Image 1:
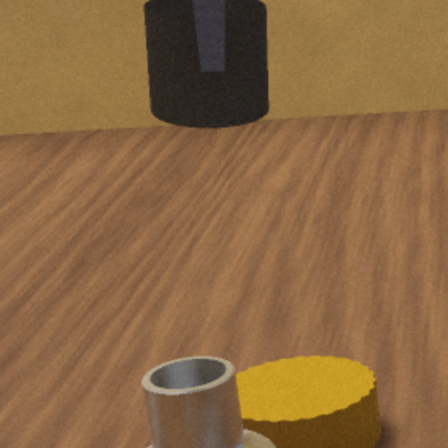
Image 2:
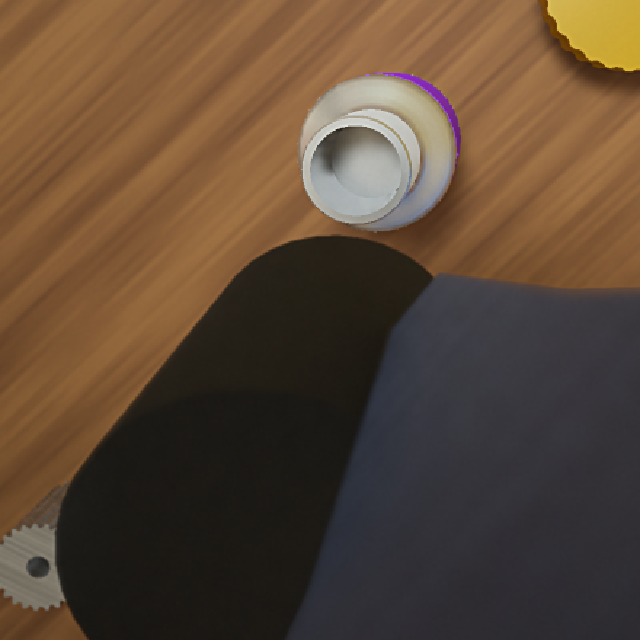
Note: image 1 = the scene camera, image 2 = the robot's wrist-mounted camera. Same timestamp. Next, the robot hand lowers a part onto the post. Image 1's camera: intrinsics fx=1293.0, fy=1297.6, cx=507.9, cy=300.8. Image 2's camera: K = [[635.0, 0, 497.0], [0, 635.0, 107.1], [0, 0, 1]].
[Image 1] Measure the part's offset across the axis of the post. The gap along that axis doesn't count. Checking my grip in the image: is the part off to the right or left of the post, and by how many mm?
Right, 14.4 mm
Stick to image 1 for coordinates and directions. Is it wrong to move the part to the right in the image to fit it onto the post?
Yes
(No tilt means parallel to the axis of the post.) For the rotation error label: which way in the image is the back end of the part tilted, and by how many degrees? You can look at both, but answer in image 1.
Right, 5°
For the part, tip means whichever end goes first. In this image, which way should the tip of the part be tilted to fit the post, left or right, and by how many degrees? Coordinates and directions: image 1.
Right, 5 degrees
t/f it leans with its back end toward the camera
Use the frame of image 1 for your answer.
true
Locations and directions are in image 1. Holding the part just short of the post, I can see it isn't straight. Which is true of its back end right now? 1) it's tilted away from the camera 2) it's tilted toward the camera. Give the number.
2
